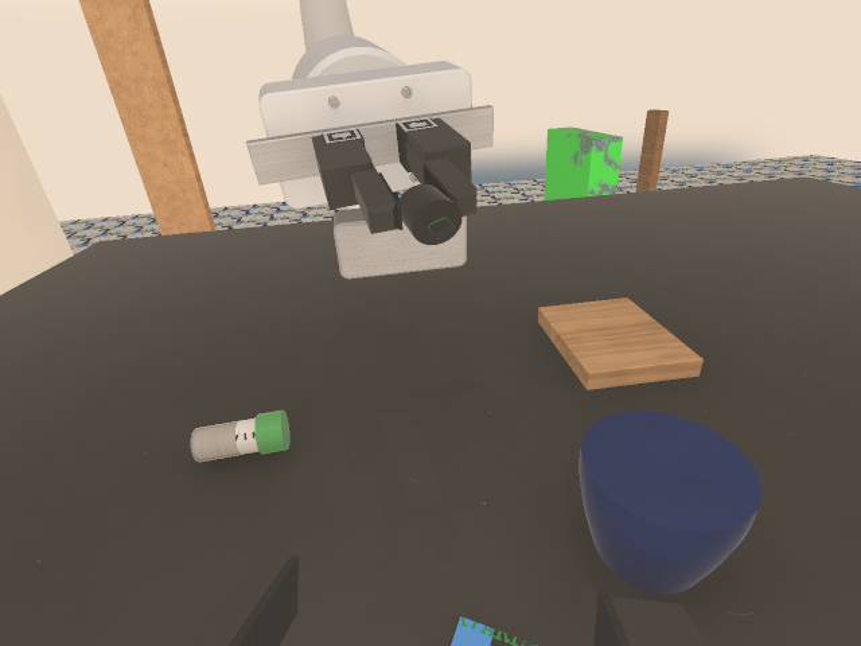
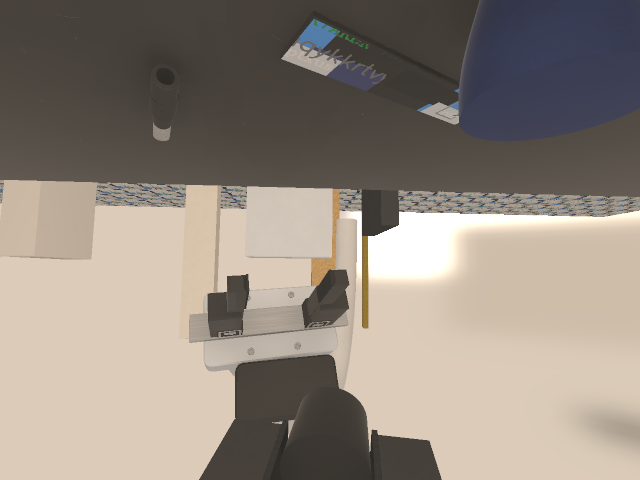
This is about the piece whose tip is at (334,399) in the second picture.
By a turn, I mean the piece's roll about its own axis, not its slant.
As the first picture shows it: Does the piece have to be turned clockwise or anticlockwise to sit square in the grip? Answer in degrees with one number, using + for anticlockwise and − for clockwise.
-12

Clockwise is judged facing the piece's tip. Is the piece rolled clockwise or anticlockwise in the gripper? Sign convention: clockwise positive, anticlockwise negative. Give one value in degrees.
-12
